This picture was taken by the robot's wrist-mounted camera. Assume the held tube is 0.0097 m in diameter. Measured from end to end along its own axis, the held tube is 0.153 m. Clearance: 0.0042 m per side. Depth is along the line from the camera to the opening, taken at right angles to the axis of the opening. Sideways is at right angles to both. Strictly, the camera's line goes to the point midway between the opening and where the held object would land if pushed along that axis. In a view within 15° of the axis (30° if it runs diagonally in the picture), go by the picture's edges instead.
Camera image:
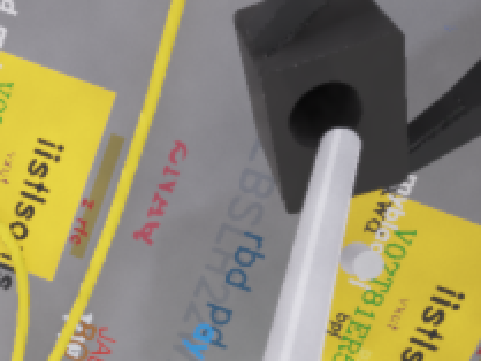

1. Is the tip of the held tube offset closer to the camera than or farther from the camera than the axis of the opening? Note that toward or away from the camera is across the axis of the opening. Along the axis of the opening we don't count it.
farther

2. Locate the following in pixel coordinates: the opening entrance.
(325, 116)

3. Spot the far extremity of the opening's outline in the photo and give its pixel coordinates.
(339, 142)

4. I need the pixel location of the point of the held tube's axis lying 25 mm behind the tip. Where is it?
(327, 202)

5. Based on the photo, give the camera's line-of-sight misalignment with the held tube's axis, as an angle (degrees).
31

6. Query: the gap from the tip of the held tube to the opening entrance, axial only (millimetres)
3

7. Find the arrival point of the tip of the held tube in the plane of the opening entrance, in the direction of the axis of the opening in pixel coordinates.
(336, 139)

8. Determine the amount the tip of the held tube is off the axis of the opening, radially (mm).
8
